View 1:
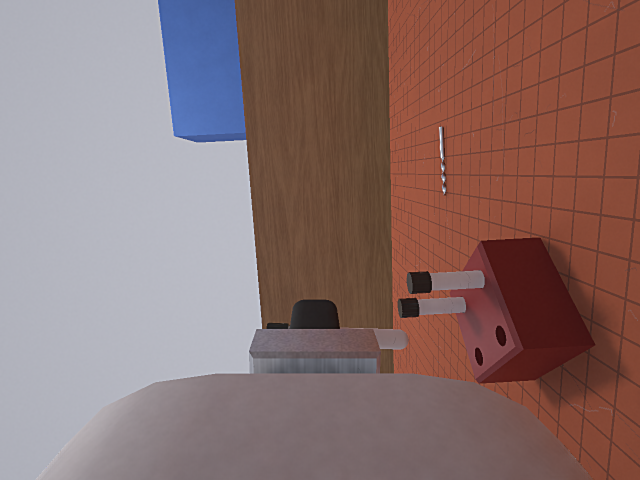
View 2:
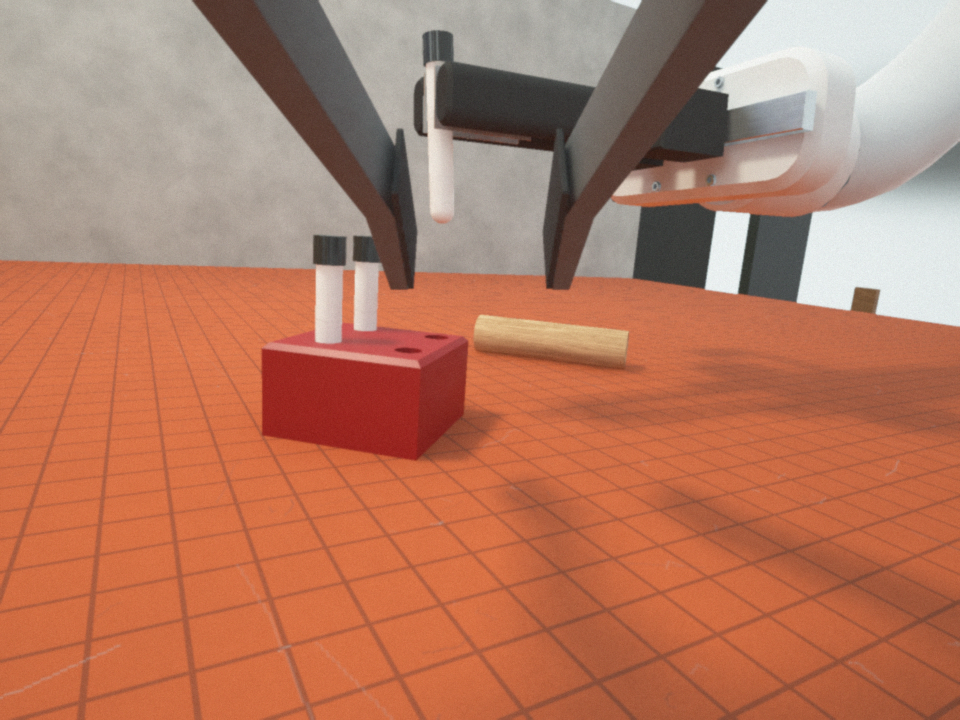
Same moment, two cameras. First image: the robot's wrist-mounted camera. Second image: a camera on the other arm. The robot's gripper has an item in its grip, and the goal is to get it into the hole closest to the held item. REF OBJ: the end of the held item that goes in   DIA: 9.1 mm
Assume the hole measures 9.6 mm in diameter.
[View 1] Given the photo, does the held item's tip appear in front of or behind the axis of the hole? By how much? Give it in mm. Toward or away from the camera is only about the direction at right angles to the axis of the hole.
1 mm in front
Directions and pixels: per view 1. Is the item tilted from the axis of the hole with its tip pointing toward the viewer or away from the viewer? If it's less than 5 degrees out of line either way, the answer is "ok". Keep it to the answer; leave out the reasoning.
ok
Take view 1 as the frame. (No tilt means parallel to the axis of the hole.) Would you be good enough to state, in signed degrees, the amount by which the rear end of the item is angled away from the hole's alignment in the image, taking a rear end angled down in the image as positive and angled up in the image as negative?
-5°
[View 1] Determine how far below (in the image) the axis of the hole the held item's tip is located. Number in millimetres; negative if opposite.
-1
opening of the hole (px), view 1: [500, 335]
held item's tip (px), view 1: [408, 339]
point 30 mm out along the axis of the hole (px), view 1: [437, 339]
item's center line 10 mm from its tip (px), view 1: [386, 338]
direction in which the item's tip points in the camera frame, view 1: [1.00, 0.03, -0.03]
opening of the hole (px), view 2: [436, 337]
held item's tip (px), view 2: [442, 223]
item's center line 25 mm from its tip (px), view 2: [440, 155]
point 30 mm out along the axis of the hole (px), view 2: [440, 260]
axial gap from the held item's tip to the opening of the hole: 44 mm
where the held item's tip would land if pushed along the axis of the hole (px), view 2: [436, 336]
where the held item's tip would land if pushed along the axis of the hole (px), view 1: [501, 334]
